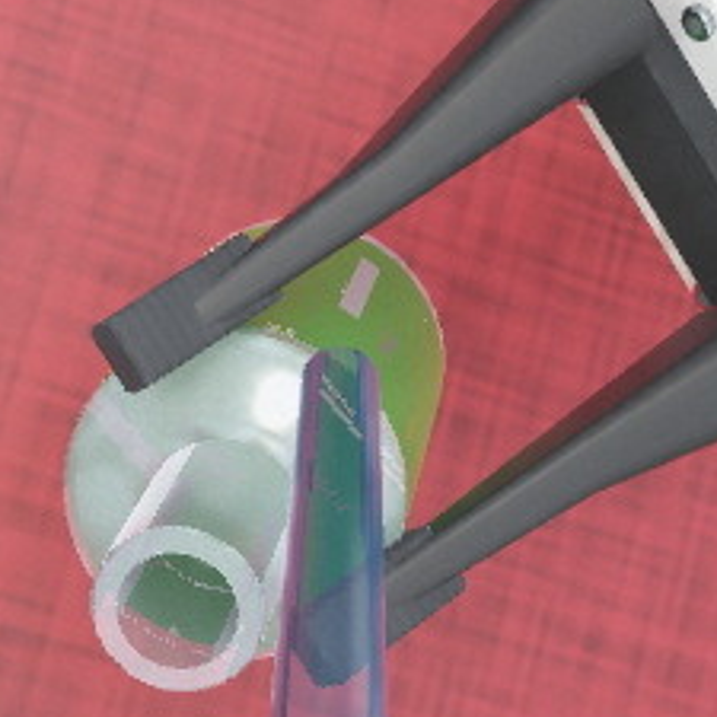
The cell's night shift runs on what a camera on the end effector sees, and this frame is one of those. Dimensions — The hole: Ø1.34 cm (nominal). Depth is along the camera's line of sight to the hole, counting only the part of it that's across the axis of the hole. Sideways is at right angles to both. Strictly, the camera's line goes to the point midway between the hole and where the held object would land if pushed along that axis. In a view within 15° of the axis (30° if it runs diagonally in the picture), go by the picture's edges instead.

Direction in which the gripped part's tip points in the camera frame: [0.02, -0.31, 0.95]

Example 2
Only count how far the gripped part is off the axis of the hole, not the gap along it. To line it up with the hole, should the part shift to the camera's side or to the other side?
the other side

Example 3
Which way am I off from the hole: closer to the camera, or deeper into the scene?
Closer to the camera.
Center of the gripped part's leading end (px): [339, 384]
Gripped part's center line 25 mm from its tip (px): [337, 462]
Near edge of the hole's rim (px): [200, 559]

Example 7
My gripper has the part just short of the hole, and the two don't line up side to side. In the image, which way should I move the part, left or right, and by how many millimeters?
Left, 5.5 mm

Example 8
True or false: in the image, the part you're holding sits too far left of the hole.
False
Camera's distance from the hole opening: 24.5 cm
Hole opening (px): [177, 611]

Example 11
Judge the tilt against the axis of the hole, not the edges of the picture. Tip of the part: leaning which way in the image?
Left

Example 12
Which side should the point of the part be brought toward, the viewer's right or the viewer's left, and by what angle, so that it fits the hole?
The viewer's right, 6°
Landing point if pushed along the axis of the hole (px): [342, 378]
